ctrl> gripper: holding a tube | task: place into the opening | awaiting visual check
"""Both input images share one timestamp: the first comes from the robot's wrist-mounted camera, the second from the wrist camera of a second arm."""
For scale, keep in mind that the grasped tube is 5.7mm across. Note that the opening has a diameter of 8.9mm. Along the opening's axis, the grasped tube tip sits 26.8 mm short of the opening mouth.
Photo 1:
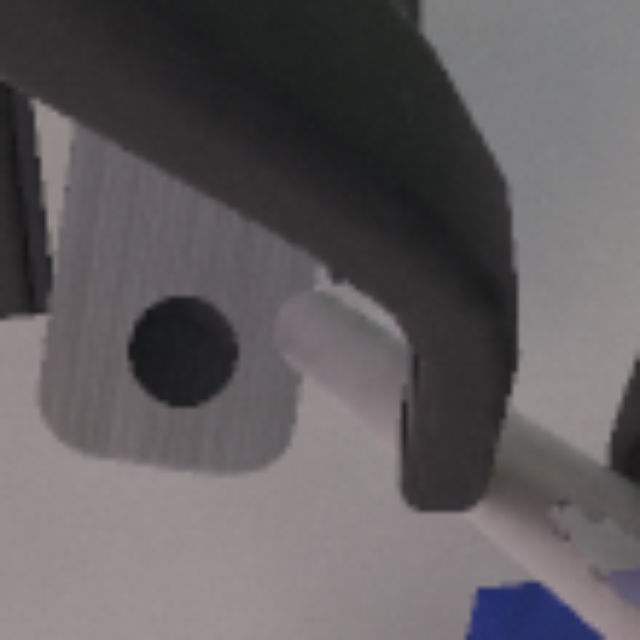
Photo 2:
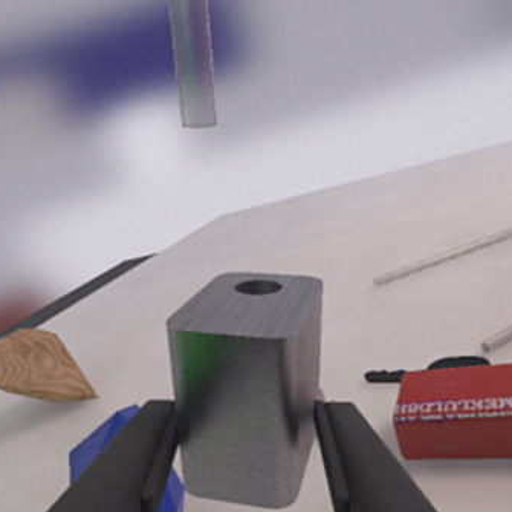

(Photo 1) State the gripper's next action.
Tilt the tube's tail end 4 degrees left and 9 degrees up in the image, pivoting on its tip. Shift the tube 9 mm left. Then slide it straight in.
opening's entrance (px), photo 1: (183, 351)
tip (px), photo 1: (312, 330)
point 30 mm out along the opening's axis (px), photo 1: (191, 329)
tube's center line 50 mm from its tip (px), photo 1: (424, 413)
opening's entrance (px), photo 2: (258, 287)
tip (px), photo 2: (199, 125)
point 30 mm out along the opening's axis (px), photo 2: (254, 102)
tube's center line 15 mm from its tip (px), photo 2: (189, 18)
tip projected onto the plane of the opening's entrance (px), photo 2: (210, 286)
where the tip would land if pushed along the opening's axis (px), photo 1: (292, 350)
